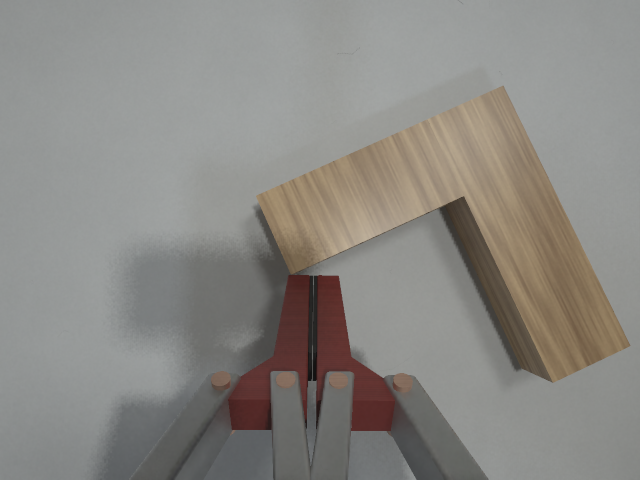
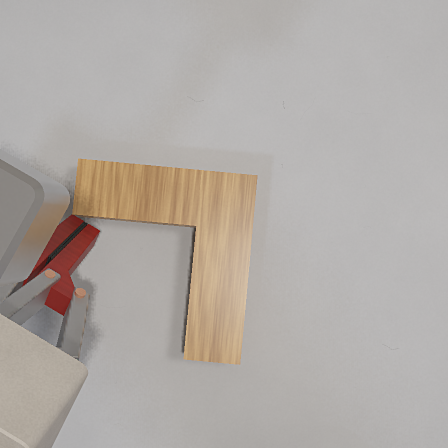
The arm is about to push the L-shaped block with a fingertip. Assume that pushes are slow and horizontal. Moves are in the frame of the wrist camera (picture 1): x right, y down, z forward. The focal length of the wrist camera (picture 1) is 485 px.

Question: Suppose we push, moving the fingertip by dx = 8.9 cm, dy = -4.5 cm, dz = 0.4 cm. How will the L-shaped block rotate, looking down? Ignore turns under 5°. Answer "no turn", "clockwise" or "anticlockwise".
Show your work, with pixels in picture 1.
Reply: The push goes from [313, 288] to [582, 152].
In picture 1, it goes mostly right.
The center of mass is at [451, 221].
The push's line passes through the center of mass.
Pushing right, through the center of mass, slides it with almost no turn.
Answer: no turn

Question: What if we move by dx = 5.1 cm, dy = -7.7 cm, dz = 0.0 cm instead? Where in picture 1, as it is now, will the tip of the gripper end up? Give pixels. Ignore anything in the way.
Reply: [471, 48]

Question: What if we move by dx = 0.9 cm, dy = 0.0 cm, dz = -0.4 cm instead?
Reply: [342, 290]
